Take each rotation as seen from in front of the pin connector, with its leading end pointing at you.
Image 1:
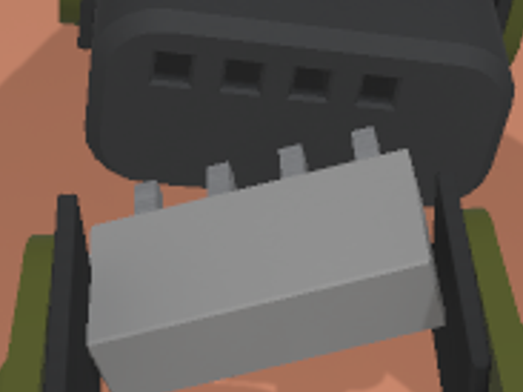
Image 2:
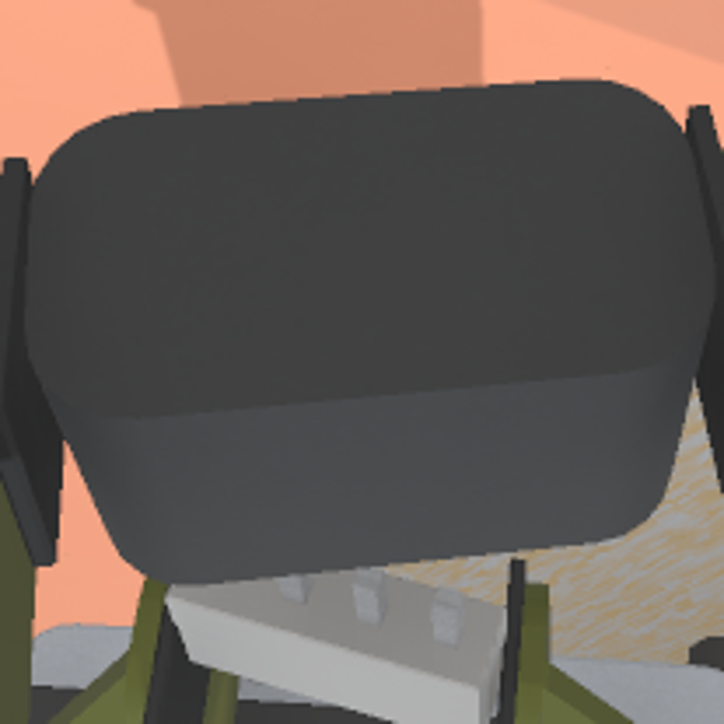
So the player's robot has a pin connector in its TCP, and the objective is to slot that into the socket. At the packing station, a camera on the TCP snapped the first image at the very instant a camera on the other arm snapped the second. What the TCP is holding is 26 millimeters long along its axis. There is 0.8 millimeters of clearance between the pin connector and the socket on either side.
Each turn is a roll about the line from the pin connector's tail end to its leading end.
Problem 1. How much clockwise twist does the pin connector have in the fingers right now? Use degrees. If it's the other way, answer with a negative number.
13
